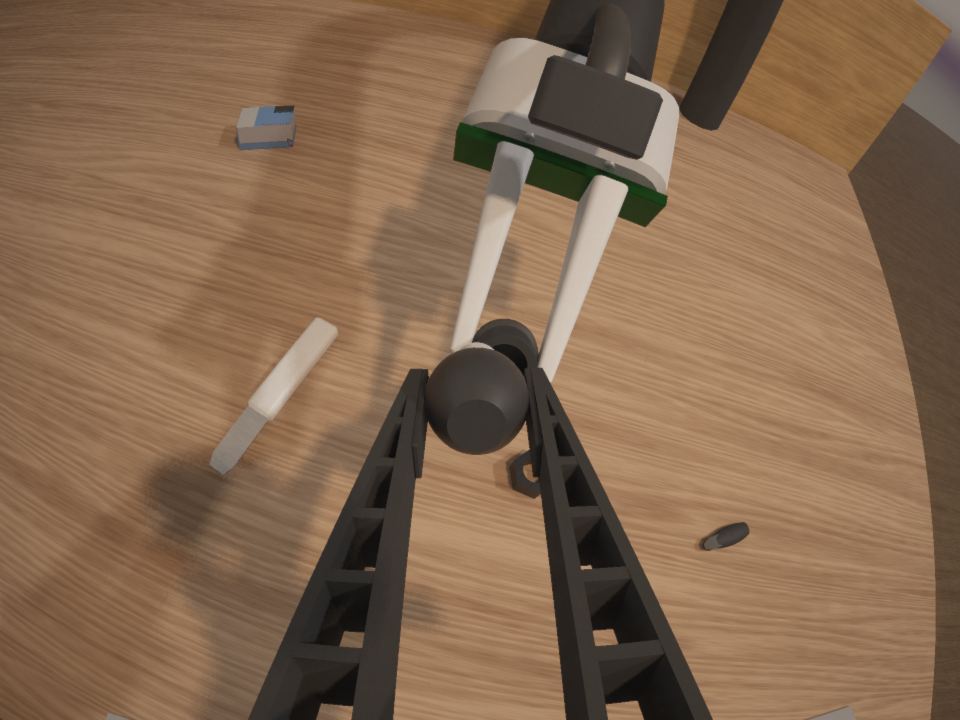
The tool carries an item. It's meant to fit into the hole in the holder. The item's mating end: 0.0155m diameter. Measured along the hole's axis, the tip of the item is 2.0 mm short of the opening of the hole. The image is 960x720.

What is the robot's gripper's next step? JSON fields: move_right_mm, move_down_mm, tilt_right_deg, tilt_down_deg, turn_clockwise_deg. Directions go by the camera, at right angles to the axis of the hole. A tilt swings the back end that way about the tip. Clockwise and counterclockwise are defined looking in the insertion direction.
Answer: {"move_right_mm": 9.4, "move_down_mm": 2.4, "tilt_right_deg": -3, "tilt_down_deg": -6, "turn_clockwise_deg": 0}
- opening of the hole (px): [504, 367]
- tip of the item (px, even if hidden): [476, 361]
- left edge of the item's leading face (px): [457, 361]
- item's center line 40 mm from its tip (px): [476, 414]
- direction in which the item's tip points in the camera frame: [-0.01, -0.35, 0.94]
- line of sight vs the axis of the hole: 15 degrees
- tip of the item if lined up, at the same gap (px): [504, 368]
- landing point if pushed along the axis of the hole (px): [476, 360]
